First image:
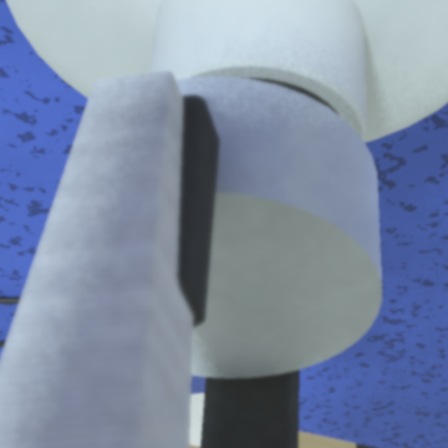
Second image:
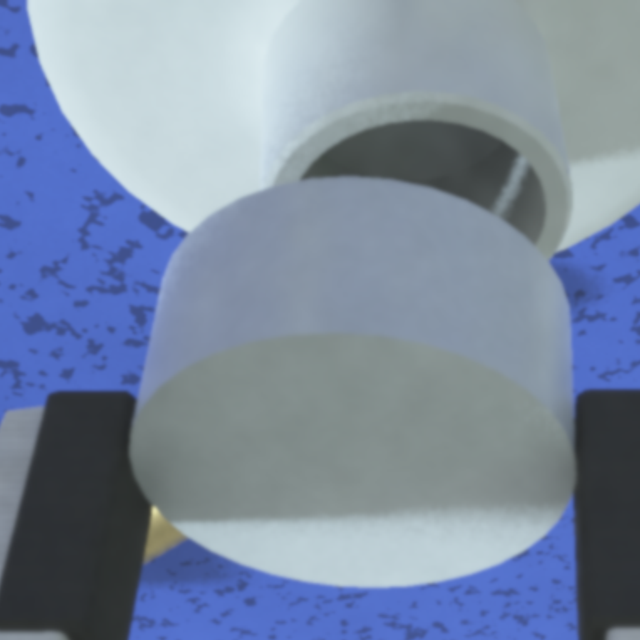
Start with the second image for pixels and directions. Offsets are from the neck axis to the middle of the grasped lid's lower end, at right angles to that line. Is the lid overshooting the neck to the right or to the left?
left
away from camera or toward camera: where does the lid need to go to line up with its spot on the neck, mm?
toward camera, 1.5 mm
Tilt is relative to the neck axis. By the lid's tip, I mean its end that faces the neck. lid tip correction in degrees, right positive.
-6
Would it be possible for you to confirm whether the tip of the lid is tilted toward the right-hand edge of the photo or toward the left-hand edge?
It is tilted toward the right-hand edge.
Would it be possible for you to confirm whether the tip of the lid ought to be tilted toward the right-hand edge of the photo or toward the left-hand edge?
It ought to be tilted toward the left-hand edge.
